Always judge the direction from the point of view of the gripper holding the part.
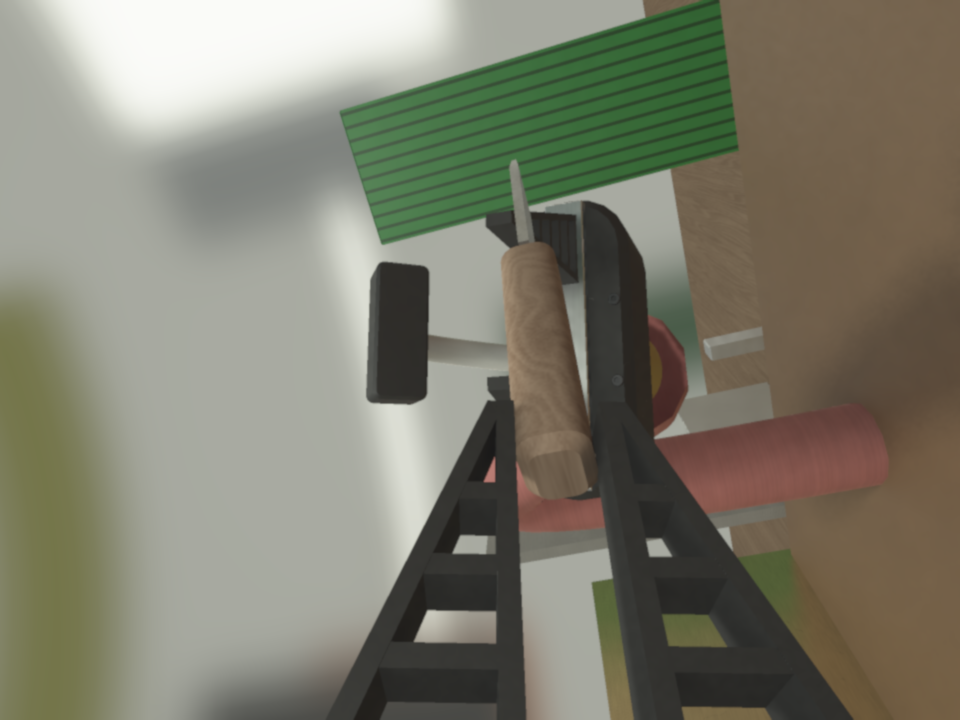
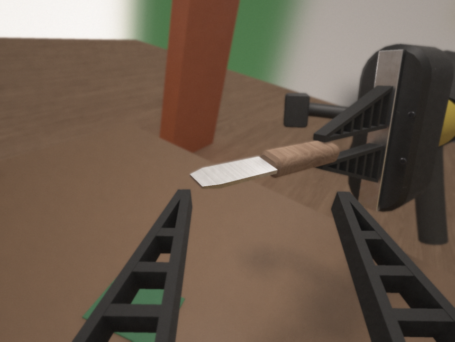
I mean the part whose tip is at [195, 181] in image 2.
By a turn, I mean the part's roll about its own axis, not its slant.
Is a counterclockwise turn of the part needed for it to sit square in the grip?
No
